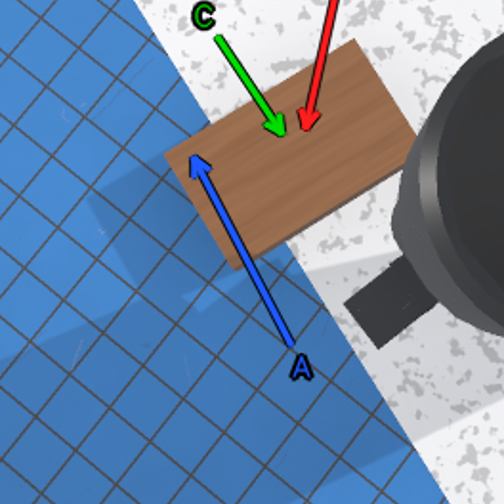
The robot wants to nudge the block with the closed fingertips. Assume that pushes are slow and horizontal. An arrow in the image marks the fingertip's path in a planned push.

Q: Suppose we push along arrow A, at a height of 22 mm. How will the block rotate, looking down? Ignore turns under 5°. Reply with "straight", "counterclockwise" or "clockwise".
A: clockwise
